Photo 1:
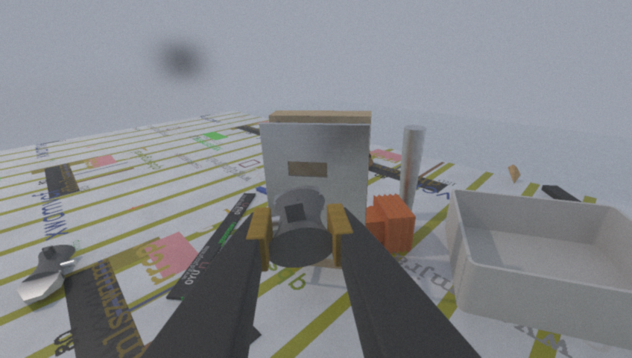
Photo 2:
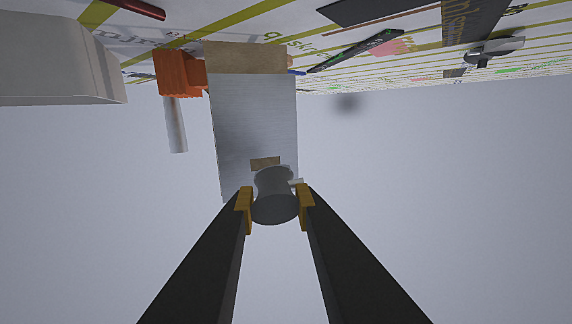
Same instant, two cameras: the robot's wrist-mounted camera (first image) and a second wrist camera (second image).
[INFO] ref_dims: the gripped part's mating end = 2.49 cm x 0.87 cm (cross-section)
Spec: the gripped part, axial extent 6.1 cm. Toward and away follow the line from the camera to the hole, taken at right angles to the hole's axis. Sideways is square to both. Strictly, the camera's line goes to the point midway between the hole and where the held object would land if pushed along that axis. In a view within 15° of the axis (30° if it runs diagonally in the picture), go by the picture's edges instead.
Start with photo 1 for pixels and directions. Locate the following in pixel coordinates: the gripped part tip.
(298, 189)
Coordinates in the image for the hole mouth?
(307, 169)
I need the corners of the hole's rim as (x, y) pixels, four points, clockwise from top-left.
(287, 161), (327, 162), (327, 177), (288, 175)
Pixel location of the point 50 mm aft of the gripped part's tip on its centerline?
(300, 232)
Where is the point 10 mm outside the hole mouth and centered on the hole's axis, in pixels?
(304, 175)
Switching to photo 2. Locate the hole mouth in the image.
(265, 163)
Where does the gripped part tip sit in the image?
(273, 167)
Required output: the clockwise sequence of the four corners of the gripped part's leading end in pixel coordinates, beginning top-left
(266, 166), (279, 164), (280, 168), (267, 171)
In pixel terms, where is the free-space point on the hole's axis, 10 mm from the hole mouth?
(268, 166)
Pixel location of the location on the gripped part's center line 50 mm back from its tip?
(274, 198)
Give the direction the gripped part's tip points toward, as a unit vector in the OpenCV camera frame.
[-0.07, -0.32, 0.94]
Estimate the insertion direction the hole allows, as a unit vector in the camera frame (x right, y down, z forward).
[-0.32, -0.21, 0.92]
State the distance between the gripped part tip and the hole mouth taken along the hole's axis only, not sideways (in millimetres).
25 mm
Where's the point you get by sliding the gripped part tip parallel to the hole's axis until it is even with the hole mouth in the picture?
(265, 160)
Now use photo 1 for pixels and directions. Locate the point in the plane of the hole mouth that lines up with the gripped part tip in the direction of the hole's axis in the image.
(307, 172)
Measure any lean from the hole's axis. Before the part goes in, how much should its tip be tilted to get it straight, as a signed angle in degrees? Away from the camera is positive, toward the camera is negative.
-12°
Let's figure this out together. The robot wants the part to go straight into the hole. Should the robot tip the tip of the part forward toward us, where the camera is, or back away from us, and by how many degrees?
Forward toward us, 12 degrees.
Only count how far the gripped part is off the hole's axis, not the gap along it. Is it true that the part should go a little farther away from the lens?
No
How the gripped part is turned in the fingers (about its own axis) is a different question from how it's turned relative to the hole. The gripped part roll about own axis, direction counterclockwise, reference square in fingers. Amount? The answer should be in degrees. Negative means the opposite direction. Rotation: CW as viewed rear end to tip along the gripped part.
9
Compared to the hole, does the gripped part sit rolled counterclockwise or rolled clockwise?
counterclockwise
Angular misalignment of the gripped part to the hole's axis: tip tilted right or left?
left
